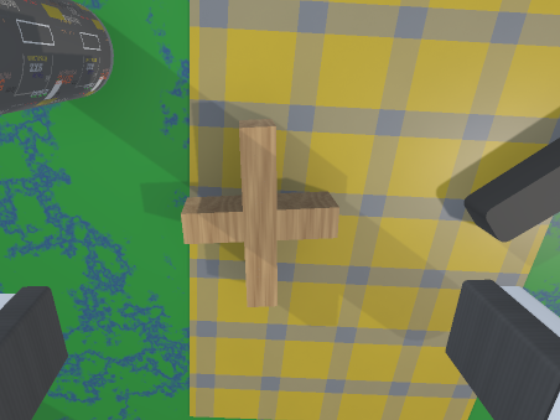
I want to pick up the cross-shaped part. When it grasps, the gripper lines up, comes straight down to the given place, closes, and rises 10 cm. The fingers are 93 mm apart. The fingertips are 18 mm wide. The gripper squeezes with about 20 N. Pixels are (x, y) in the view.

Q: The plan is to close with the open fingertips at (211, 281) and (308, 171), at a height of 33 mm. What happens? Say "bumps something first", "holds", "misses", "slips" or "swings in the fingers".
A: misses
